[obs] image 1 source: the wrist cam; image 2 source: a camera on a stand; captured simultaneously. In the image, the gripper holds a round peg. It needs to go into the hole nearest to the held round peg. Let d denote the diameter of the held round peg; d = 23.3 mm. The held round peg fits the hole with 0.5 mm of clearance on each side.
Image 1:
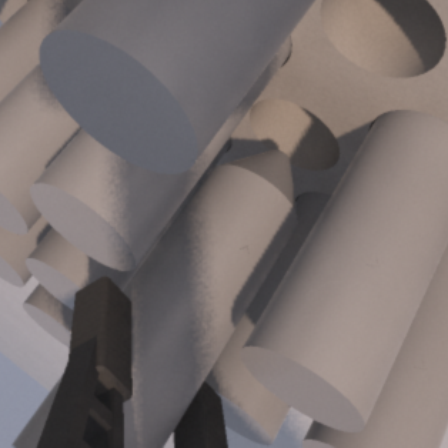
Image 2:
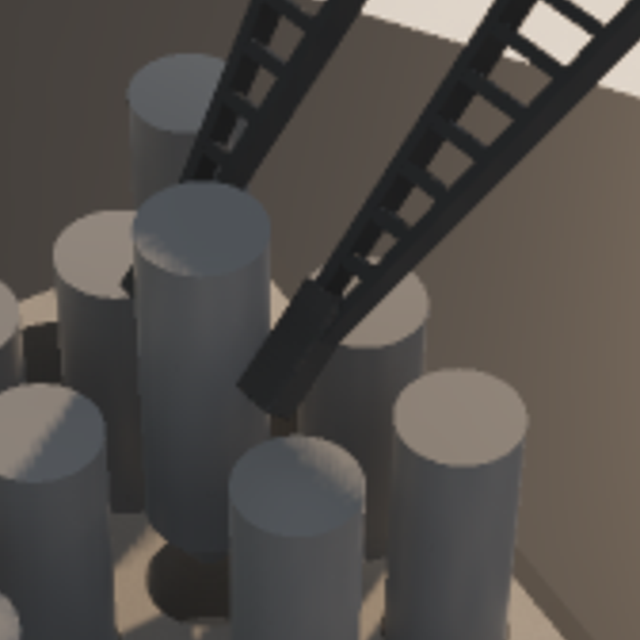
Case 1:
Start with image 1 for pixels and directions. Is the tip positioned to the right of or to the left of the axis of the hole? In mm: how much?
0.2 mm right
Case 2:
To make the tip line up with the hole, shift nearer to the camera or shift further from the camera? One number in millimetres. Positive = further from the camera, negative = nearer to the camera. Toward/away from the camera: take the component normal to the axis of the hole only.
-0.1
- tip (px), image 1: [280, 156]
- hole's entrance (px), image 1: [293, 135]
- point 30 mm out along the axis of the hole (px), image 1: [230, 230]
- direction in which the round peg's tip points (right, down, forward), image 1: [0.54, -0.68, 0.50]
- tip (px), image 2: [209, 554]
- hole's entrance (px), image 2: [208, 578]
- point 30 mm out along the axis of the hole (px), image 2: [206, 470]
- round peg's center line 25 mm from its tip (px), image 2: [207, 464]
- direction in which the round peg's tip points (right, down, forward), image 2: [-0.02, 0.64, 0.77]
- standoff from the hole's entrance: 6.8 mm
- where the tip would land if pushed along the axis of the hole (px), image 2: [209, 578]
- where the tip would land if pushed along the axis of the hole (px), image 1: [294, 136]
